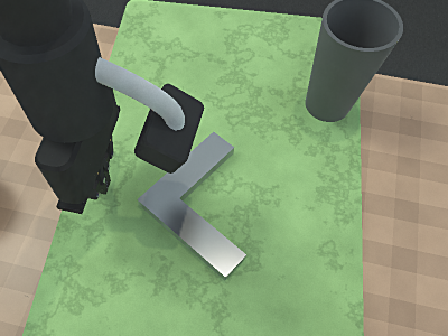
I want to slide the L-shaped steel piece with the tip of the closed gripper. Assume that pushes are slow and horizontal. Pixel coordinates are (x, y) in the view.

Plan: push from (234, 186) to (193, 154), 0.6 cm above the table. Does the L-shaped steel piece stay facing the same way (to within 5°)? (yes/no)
no

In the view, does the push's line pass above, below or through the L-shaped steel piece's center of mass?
Above it

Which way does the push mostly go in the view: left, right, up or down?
left
